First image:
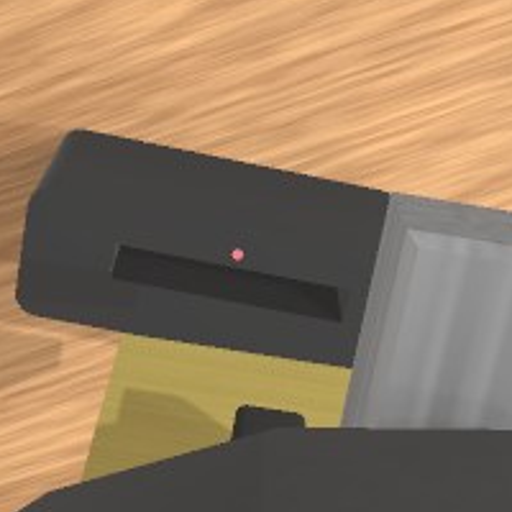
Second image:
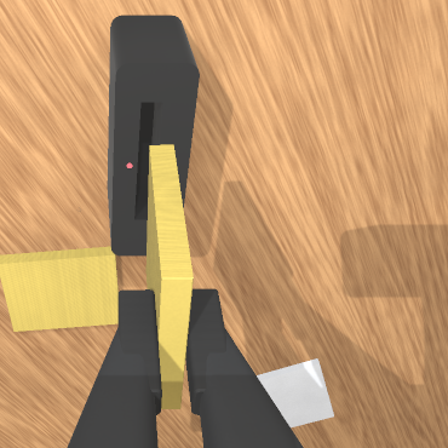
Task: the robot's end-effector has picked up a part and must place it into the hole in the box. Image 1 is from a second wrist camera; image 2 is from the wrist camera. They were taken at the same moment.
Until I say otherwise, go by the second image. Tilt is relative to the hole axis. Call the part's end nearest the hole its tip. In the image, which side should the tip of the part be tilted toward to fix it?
Left
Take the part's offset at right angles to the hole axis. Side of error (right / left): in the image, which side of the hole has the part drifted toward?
Right
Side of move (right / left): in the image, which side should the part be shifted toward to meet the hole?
Left
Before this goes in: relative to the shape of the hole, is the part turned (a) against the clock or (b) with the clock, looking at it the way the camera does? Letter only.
a
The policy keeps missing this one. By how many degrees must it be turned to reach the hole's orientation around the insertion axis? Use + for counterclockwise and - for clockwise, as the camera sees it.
-2°
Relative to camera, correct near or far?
Far
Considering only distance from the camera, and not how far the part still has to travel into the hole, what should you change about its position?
Move it farther from the camera
